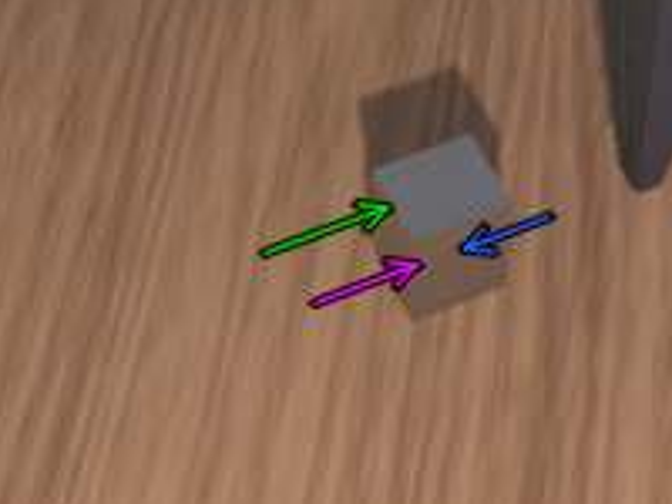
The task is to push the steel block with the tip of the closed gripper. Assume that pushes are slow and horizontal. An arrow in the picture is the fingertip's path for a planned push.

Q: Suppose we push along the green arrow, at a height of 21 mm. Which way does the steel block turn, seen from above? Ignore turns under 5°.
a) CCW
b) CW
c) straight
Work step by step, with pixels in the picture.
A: The push goes from [264, 253] to [387, 207].
In the picture, it goes mostly right.
The center of mass is at [440, 229]. Projected to the push's height, it's at [441, 221].
The push's line passes above the center of mass.
Pushing right, above the center of mass, turns it clockwise.
Answer: b
